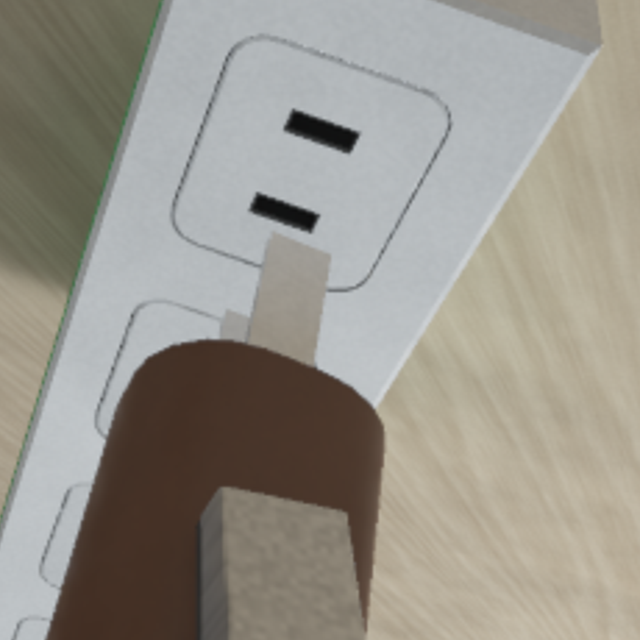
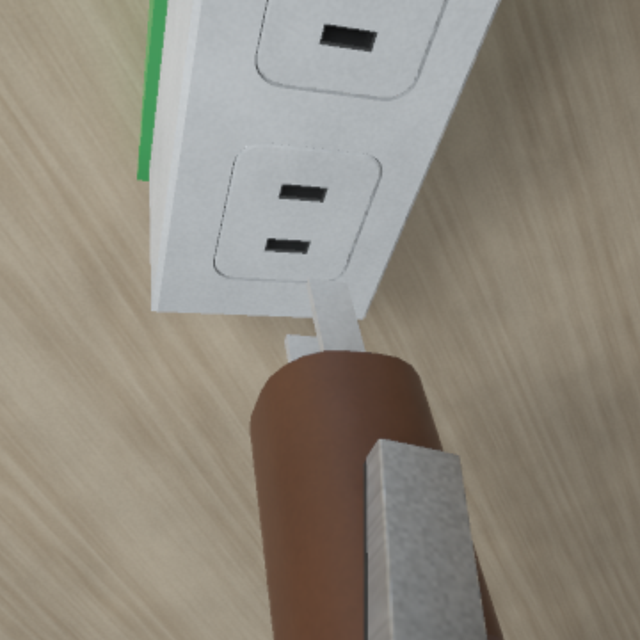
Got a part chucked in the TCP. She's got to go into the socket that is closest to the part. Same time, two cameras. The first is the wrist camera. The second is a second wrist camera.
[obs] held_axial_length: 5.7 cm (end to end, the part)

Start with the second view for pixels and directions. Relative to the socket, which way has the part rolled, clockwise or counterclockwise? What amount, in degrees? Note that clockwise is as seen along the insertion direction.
clockwise, 4°

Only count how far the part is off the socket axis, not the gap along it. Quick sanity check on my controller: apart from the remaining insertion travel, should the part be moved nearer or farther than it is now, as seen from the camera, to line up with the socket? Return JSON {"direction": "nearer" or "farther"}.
{"direction": "nearer"}

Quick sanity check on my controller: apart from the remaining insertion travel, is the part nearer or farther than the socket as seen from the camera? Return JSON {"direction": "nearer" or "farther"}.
{"direction": "farther"}

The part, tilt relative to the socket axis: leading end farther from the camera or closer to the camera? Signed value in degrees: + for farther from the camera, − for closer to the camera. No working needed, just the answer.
3

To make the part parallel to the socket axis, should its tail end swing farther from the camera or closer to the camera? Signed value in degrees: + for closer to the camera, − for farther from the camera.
-3
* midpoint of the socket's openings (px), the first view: [302, 173]
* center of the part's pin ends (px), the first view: [275, 284]
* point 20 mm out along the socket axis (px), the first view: [278, 289]
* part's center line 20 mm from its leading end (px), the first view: [243, 440]
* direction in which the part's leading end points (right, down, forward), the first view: [0.21, -0.68, 0.70]
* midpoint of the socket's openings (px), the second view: [295, 220]
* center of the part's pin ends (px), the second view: [314, 310]
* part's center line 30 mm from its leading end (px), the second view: [349, 471]
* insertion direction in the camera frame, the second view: [-0.17, -0.73, 0.66]
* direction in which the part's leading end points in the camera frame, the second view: [-0.17, -0.69, 0.70]
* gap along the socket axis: 20.4 mm
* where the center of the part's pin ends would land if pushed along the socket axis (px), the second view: [297, 224]
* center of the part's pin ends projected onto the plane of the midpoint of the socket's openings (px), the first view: [299, 166]
